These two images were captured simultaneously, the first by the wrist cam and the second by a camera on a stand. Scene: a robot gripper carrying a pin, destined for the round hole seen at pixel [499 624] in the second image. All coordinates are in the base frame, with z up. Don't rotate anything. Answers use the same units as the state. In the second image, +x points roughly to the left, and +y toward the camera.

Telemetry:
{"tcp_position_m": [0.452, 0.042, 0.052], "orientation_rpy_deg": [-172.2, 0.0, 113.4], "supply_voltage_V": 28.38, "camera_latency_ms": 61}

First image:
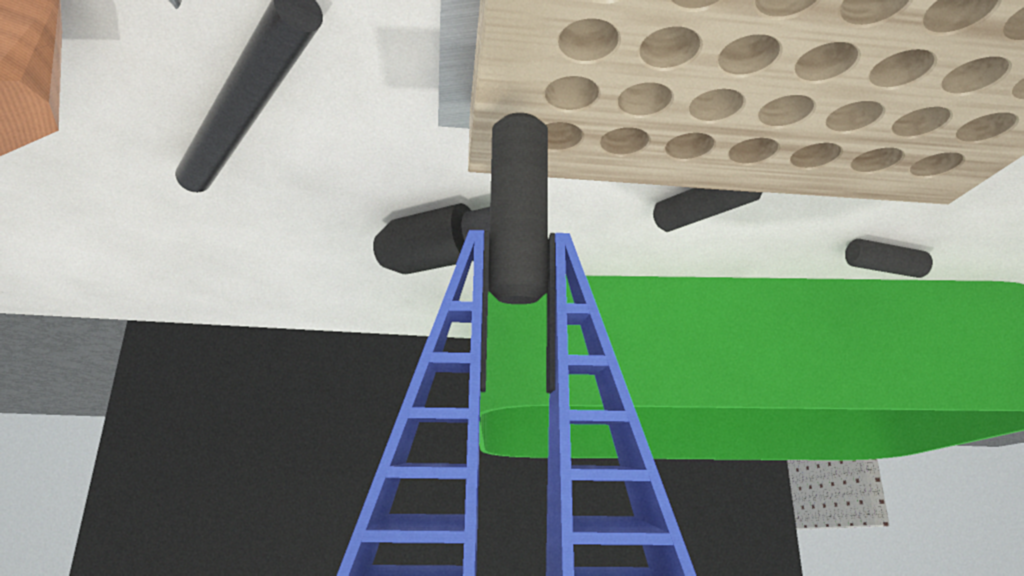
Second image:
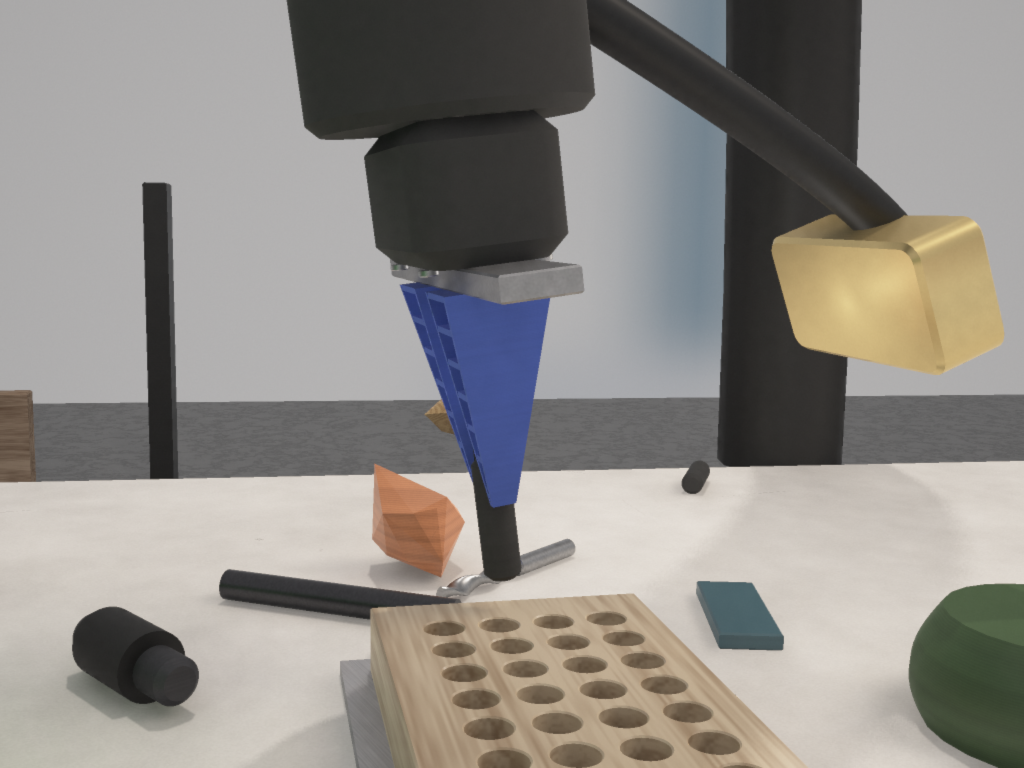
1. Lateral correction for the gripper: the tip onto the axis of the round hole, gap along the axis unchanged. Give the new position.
[0.452, 0.053, 0.052]
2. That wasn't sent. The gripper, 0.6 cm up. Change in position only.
[0.000, 0.000, 0.006]
